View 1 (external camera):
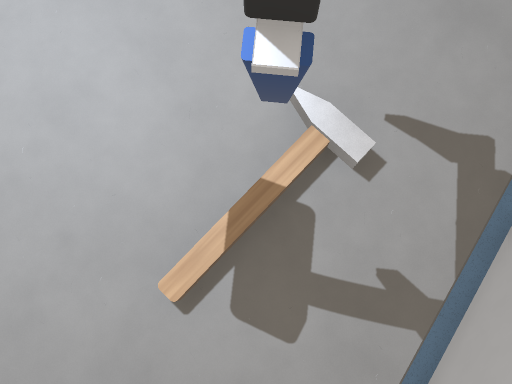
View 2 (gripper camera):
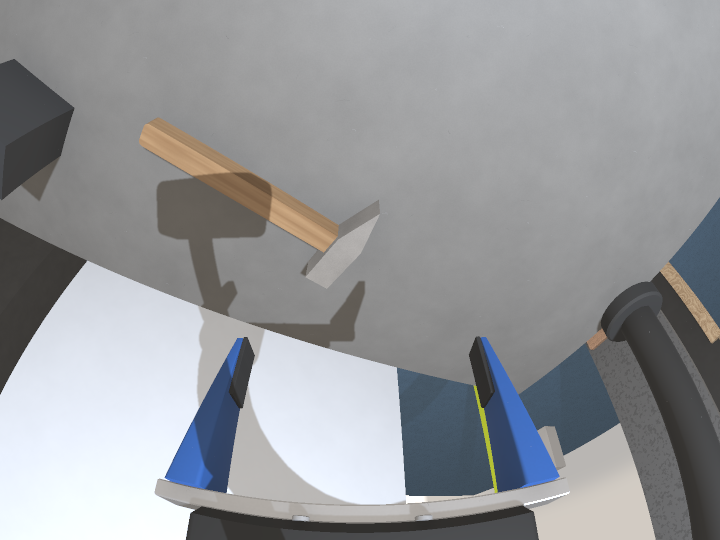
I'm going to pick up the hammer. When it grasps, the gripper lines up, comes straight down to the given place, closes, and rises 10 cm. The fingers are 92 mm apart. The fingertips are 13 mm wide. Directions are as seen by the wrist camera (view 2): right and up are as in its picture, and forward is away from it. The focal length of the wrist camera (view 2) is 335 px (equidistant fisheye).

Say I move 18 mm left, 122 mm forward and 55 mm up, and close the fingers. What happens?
It's held firmly, and lifts cleanly.
